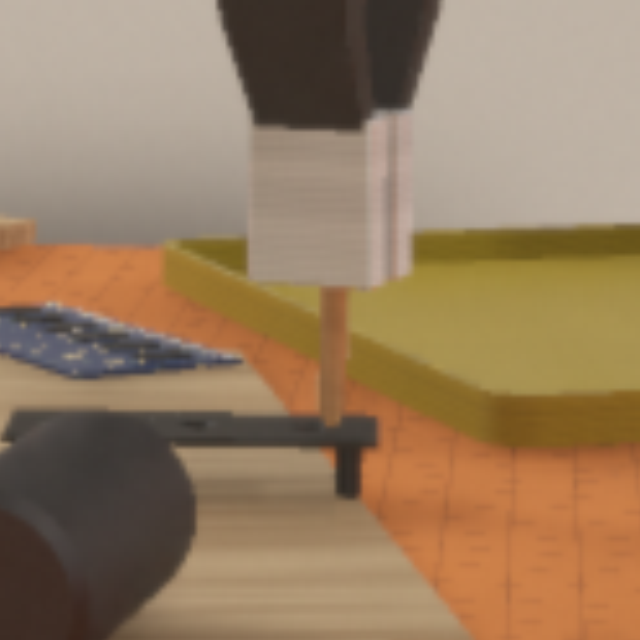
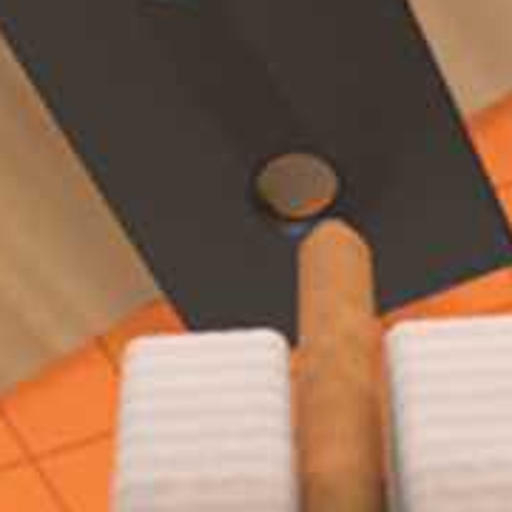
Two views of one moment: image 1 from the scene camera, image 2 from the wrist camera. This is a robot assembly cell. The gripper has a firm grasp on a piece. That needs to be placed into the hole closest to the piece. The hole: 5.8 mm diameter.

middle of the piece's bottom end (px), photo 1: (331, 425)
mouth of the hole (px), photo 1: (309, 426)
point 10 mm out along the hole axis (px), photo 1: (309, 372)
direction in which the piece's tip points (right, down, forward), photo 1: [-0.01, 0.99, 0.15]
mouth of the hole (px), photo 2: (297, 193)
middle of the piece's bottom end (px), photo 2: (332, 233)
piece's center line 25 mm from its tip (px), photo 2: (342, 474)
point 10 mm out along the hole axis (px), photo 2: (302, 273)
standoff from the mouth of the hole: 0 mm
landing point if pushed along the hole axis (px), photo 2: (332, 232)
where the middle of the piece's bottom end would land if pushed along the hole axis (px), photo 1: (331, 426)
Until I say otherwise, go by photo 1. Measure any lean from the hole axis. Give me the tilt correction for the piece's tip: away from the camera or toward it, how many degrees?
Toward the camera, 2°
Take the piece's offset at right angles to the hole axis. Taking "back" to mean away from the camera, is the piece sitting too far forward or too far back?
too far back
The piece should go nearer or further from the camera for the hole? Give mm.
Nearer, 1 mm.
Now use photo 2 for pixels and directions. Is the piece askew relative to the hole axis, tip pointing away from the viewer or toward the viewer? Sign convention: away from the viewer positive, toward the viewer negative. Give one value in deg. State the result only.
-1
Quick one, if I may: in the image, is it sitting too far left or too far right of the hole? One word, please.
right
